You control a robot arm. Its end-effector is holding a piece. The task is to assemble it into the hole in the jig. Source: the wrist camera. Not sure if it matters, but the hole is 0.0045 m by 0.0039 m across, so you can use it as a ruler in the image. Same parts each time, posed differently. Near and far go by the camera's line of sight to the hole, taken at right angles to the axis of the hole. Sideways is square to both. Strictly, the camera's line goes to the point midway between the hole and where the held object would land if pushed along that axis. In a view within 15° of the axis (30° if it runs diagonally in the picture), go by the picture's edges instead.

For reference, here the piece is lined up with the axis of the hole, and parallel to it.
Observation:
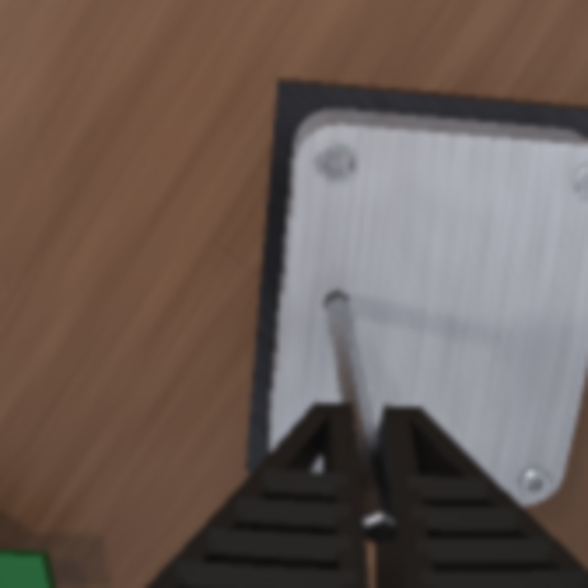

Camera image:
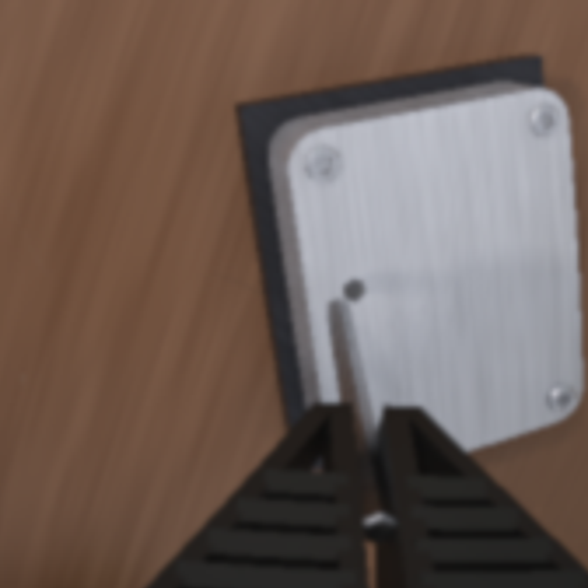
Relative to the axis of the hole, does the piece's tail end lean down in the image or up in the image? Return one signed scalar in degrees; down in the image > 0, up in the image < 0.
2
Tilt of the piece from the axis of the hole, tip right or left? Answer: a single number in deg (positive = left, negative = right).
-14
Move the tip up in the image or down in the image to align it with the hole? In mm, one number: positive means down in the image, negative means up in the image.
1.4
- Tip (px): (337, 308)

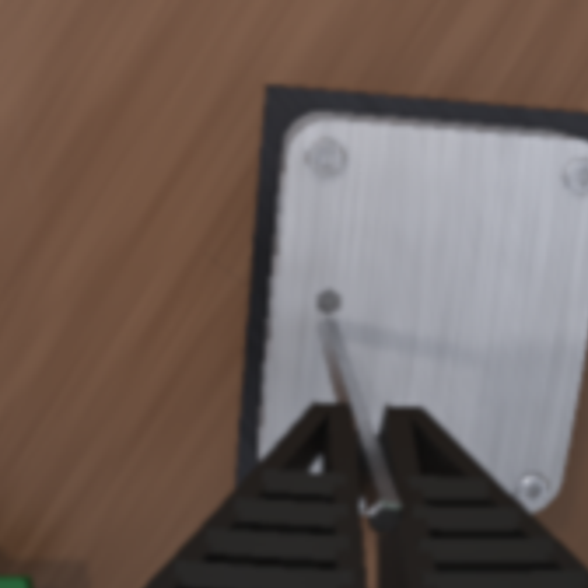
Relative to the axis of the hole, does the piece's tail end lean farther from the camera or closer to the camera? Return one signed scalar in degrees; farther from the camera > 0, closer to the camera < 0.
0
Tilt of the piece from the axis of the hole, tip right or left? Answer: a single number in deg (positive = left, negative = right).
0
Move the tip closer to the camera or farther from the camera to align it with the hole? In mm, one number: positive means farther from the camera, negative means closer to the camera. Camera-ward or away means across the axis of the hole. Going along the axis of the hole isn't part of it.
-3.7
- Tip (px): (327, 328)

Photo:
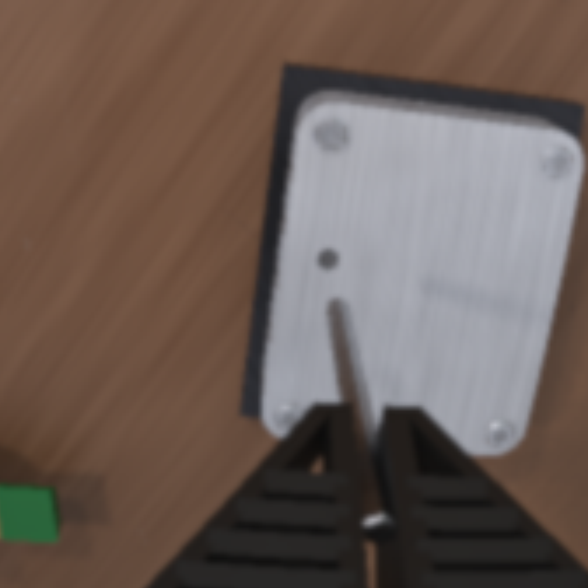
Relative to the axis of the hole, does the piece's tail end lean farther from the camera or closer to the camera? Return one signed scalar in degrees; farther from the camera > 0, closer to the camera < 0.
0
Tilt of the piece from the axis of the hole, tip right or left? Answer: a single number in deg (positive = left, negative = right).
0
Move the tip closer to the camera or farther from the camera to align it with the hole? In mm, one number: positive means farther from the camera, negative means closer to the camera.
0.1
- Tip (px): (337, 307)

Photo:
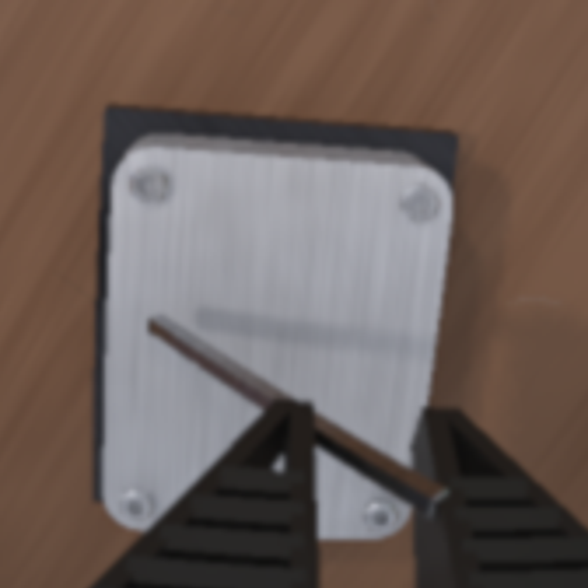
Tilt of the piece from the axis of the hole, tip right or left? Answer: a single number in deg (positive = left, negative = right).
32
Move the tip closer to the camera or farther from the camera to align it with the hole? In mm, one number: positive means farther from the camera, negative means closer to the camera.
3.0
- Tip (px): (158, 325)

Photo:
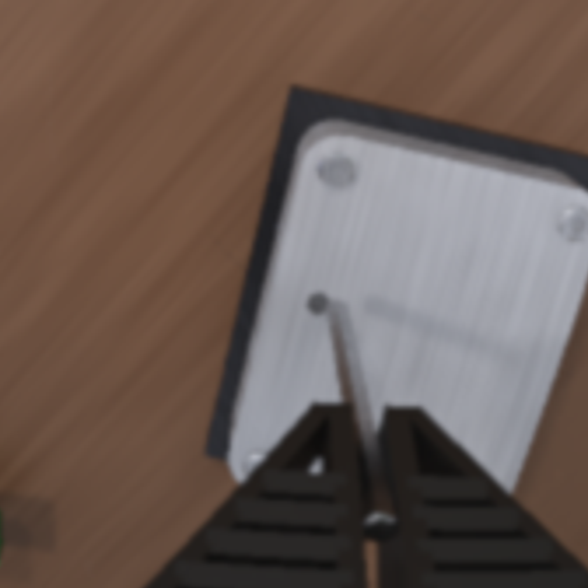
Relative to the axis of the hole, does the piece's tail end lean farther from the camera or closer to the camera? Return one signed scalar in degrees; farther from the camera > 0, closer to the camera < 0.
0
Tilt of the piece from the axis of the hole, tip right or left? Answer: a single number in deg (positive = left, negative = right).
0
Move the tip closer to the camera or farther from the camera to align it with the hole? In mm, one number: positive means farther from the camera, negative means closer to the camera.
1.9
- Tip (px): (337, 309)

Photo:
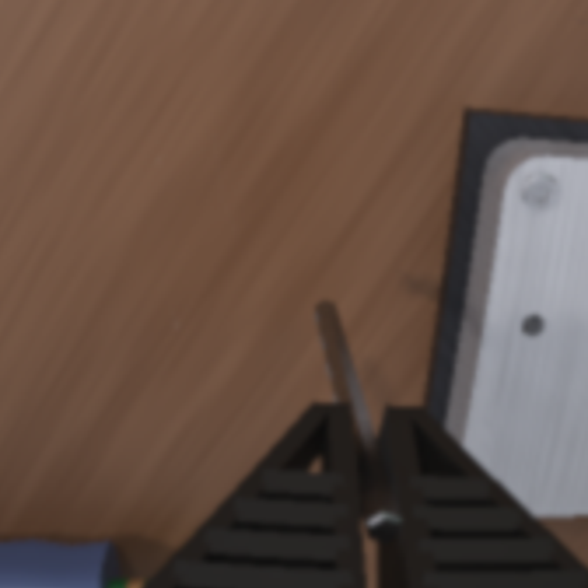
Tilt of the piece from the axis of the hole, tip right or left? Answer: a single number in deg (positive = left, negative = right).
2
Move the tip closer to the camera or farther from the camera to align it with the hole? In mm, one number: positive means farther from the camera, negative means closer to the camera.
18.3
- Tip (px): (325, 310)

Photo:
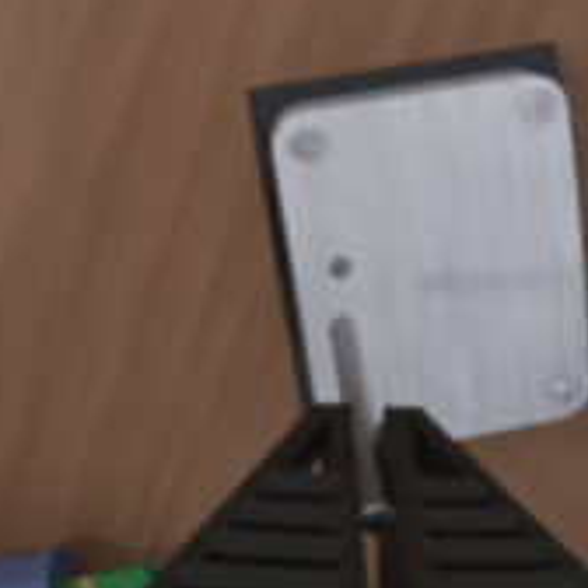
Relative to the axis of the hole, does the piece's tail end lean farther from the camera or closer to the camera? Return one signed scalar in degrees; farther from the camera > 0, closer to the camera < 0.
-1
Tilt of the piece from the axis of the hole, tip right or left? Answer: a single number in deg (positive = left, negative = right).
0
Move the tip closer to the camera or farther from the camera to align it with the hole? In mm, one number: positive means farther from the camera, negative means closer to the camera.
-2.9
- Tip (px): (342, 324)
